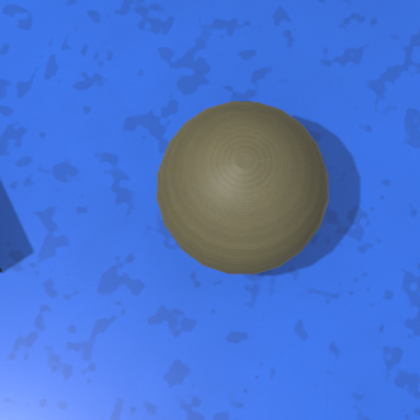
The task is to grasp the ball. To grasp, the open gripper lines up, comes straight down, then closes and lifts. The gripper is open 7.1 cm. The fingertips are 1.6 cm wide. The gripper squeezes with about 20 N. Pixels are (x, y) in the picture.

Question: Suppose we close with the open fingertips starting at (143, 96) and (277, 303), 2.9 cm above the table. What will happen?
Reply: It's held firmly, and lifts cleanly.
